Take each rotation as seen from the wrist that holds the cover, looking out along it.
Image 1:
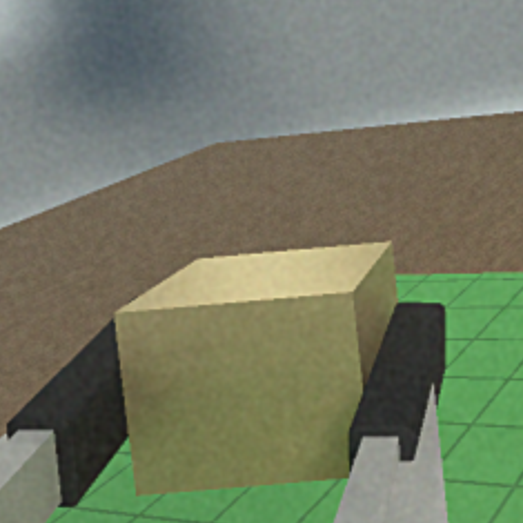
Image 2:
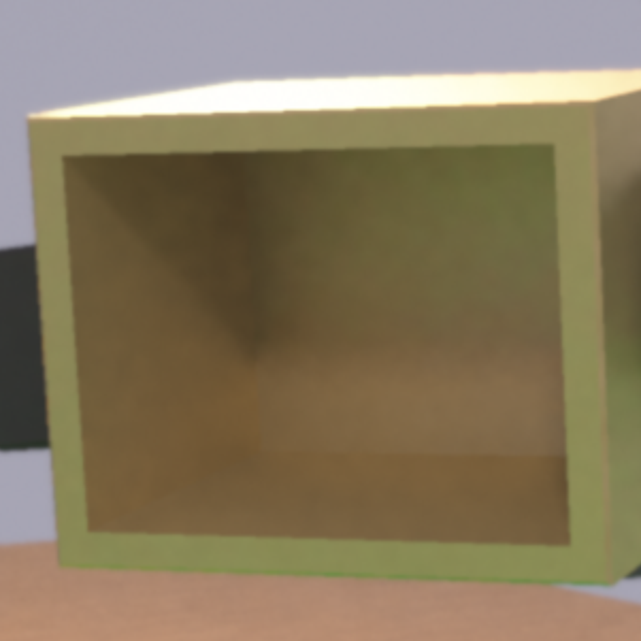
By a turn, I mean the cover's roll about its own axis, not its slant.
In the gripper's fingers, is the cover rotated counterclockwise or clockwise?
counterclockwise
